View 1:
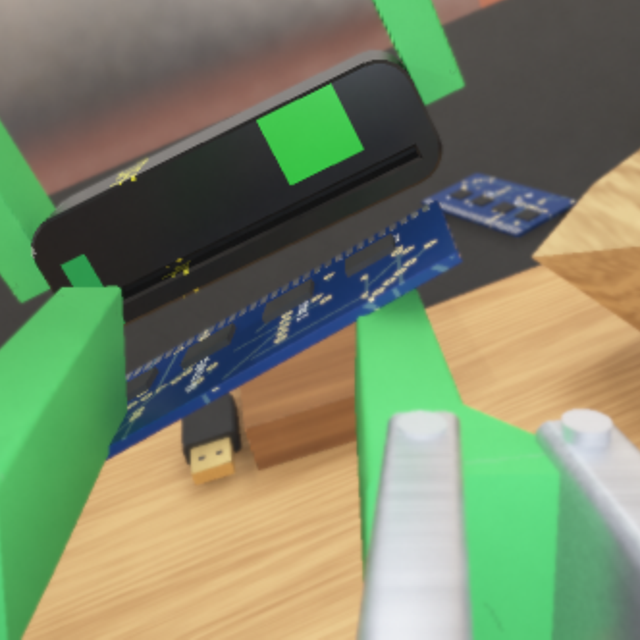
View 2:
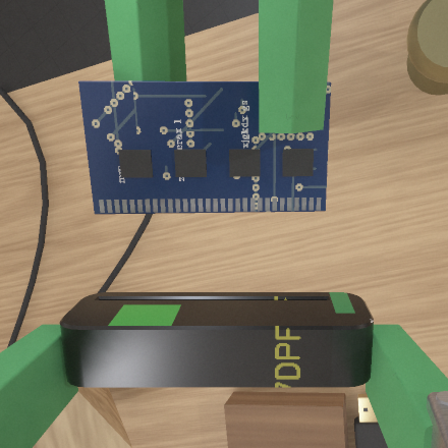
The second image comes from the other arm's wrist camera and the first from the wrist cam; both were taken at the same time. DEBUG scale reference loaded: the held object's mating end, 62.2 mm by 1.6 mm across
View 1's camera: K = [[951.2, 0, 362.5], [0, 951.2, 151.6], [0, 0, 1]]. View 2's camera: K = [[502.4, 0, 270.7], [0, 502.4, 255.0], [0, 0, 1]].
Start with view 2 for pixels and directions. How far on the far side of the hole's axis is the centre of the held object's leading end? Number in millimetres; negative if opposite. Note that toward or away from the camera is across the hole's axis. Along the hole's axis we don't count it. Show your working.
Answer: View 2: leading end at (211, 212), hole at (212, 298)
View 1: leading end at (273, 296), hole at (265, 226)
Let g be the gap along the axis, d the offset away from view 2's camera, and s the offset to the right in view 2
s ≈ 0.5 mm
In view 2 it looks 23.4 mm out along the axis: 0.94 g + 0.35 d = 23.4
In view 1 it looks 3.7 mm across the axis (right is positive): 0.71 d - 0.7 s = 3.7
Solving: g = 22.8 mm, d = 5.7 mm
So: 5.7
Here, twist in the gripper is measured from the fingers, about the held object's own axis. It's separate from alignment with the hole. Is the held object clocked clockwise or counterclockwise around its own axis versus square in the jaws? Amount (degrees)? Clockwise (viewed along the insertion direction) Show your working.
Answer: Across its leading end, its midline runs from (99, 213) to (321, 210)
Square in the fingers, that would run from (126, 199) to (314, 227)
So it's rolled about 30° counterclockwise
So: Counterclockwise, 30 deg
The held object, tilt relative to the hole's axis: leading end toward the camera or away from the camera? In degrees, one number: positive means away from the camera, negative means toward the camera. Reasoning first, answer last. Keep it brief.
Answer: If it were straight, the held object would be seen about 79° from end-on
It's seen about 75° from end-on
Its rear end leans 79 - 75 = 4° toward the camera, so its leading end points away from the camera
So: 4
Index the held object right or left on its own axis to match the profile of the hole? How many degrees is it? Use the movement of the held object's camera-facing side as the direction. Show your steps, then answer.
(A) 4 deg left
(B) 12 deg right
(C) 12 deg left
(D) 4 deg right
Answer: Across its leading end, its midline runs from (99, 213) to (321, 210)
Matched to the hole, that would run from (101, 211) to (322, 212)
So it's rolled about 4° right
So: A
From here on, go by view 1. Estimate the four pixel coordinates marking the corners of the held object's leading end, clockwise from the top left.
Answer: (115, 380), (430, 202), (435, 210), (121, 388)
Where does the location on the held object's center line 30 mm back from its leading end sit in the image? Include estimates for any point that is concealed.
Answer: (252, 364)
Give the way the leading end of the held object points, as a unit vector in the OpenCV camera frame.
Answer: [0.00, -0.15, 0.99]
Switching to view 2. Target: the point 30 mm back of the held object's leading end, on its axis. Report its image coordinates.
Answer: (207, 96)
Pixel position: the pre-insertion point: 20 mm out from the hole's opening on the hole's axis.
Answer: (210, 226)
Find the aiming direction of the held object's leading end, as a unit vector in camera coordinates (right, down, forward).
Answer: [-0.01, 0.94, 0.35]
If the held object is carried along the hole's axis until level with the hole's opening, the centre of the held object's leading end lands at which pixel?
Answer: (214, 291)
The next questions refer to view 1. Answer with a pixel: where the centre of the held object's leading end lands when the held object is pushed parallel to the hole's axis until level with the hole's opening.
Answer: (280, 252)
